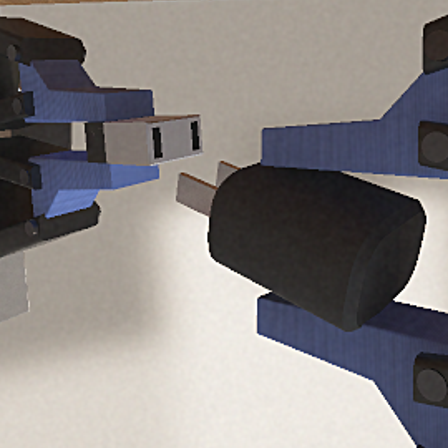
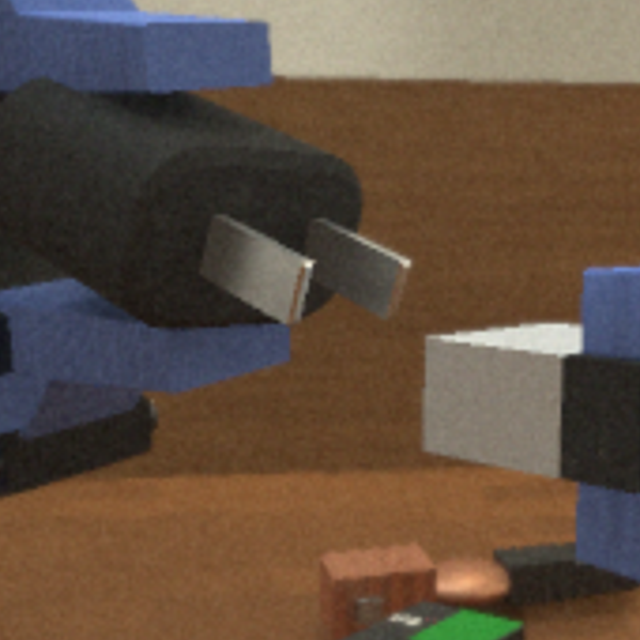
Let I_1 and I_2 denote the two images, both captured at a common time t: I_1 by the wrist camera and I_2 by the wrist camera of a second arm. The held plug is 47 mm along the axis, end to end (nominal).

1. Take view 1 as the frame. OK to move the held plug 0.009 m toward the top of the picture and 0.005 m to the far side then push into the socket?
No. Tilt the held plug's rear end 15° toward the top of the picture and 4° to the near side, pivoting on its leading end. Then make that move, and guide it straight in.
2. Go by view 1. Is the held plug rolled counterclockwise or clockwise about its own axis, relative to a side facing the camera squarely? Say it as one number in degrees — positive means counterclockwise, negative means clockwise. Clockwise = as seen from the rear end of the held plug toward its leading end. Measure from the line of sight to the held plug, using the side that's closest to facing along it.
28
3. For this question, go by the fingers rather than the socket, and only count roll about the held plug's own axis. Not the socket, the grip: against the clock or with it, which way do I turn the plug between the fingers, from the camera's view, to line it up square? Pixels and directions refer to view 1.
with
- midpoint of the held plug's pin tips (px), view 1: [198, 179]
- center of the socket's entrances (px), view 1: [177, 139]
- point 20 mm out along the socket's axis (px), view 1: [240, 140]
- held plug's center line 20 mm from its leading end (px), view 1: [271, 211]
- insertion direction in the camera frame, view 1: [-0.80, 0.01, 0.60]
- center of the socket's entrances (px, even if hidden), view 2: [487, 382]
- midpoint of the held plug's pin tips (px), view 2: [353, 292]
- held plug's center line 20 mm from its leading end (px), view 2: [232, 229]
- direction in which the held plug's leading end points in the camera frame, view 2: [0.76, 0.30, -0.58]
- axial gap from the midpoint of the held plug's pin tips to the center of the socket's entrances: 0.012 m
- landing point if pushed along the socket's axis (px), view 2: [445, 302]
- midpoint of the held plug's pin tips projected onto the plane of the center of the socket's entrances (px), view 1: [160, 176]
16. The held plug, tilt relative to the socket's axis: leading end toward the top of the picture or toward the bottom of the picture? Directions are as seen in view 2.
down
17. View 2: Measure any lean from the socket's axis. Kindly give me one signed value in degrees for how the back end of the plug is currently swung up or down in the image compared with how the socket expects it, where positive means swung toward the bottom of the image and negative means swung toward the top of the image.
-16°
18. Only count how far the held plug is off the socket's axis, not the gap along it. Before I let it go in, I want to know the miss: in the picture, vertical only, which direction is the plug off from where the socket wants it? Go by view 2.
Up
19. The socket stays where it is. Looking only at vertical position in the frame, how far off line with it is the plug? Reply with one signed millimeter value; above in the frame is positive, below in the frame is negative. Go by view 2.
+7 mm
